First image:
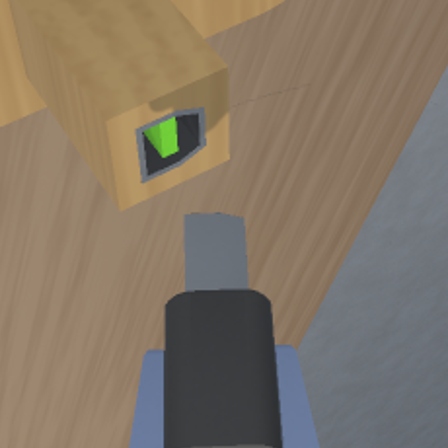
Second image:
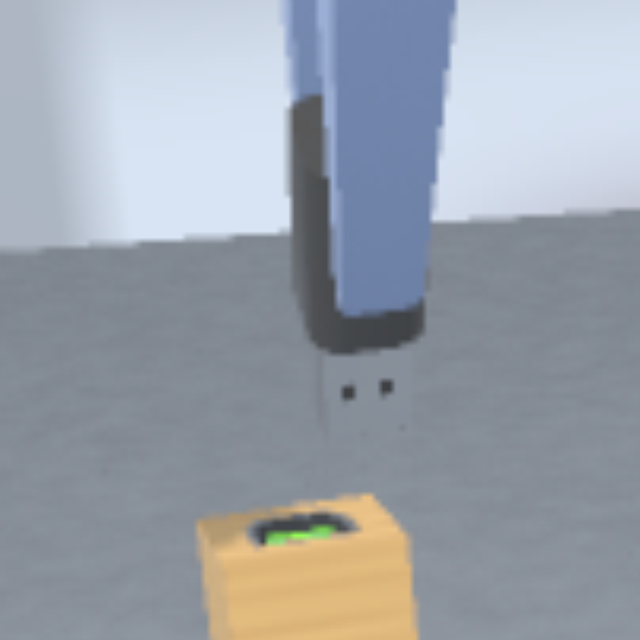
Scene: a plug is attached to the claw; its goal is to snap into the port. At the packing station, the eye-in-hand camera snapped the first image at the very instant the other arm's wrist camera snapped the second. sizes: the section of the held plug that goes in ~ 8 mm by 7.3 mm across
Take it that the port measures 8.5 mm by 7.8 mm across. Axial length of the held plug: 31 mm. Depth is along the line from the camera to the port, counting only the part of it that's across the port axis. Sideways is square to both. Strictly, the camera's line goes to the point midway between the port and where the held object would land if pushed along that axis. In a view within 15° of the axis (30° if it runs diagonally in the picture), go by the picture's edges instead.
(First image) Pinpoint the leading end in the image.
(214, 231)

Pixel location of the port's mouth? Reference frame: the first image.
(172, 141)

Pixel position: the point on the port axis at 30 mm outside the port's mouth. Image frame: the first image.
(309, 318)

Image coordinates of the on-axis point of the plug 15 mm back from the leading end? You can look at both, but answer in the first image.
(219, 335)

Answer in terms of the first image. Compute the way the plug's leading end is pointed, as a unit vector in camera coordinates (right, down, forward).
[-0.03, -0.80, 0.60]

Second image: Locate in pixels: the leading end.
(359, 410)

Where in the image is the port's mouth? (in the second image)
(299, 527)

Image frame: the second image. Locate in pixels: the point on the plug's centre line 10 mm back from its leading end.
(358, 327)

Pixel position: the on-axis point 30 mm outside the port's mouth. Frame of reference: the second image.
(264, 206)

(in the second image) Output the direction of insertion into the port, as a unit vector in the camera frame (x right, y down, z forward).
[0.09, 0.94, 0.33]

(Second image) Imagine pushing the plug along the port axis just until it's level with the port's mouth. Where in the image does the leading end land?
(370, 517)

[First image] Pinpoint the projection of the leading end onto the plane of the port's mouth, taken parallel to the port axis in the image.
(173, 176)

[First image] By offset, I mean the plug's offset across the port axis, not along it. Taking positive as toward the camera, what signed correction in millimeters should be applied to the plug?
+6.2 mm

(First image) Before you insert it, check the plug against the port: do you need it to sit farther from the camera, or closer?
Closer

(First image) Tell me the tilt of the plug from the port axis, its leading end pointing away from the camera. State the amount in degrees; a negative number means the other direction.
12

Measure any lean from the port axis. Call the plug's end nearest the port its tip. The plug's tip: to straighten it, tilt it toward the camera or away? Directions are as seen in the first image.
Toward, by 12°.
